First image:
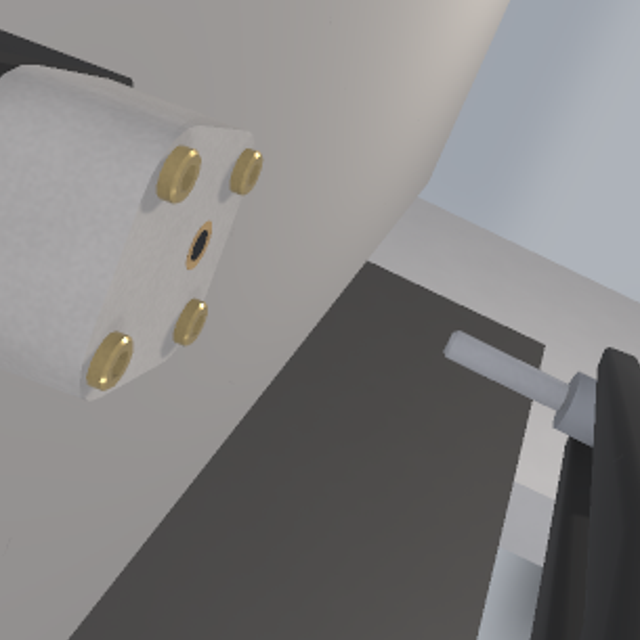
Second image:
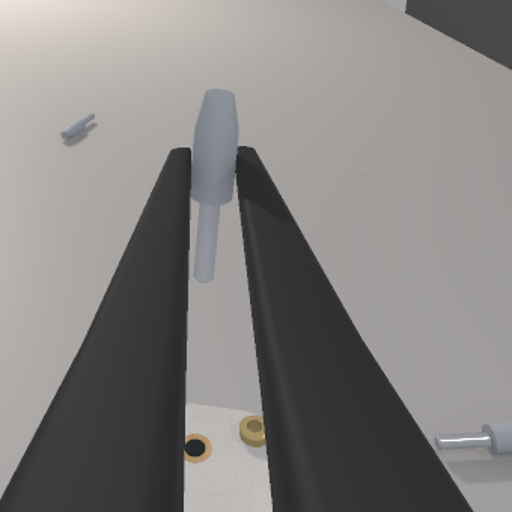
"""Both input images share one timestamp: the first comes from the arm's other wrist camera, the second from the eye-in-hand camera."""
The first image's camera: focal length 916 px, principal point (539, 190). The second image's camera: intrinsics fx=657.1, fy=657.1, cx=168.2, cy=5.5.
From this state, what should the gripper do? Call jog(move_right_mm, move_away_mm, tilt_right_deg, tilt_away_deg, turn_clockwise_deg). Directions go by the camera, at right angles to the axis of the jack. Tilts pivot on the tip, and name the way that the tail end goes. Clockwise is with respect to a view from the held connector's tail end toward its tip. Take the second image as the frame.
jog(-2.8, -5.1, -6, 0, 0)
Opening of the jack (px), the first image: (199, 245)
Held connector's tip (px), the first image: (448, 341)
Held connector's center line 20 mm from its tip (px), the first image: (579, 406)
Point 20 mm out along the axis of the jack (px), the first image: (345, 299)
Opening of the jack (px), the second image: (195, 448)
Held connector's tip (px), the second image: (203, 278)
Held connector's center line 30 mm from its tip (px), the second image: (216, 136)
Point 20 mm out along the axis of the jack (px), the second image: (191, 360)
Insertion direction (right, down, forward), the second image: [0.04, 0.98, 0.20]
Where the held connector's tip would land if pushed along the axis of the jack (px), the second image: (208, 426)
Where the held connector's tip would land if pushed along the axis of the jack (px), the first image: (209, 253)
